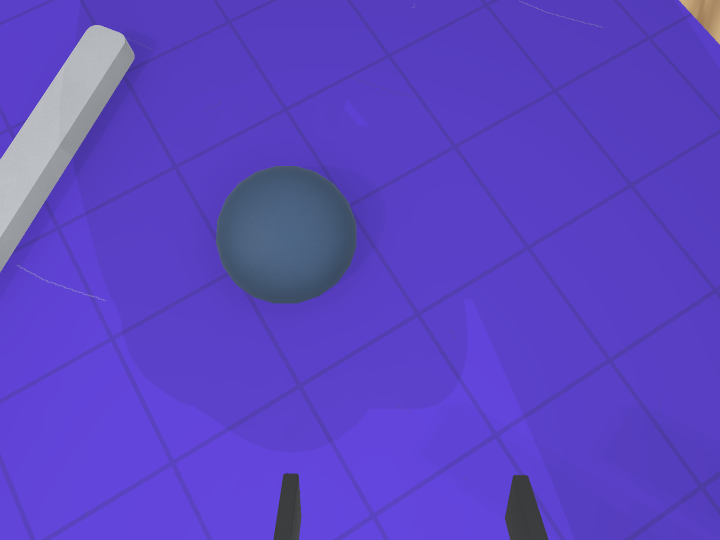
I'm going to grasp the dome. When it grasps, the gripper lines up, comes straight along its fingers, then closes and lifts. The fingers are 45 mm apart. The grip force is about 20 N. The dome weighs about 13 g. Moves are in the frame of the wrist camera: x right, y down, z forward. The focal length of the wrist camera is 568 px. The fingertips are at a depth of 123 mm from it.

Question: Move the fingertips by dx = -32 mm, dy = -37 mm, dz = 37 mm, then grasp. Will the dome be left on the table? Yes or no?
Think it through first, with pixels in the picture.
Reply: Open fingertips: (198, 311) and (358, 312)
Their height above the table: 11 mm
Way in: clear.
Between the pads: nothing. They close 5 mm short of it.
Answer: Yes

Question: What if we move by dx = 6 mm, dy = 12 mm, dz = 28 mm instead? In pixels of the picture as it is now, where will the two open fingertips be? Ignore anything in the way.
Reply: (335, 495) and (503, 496)
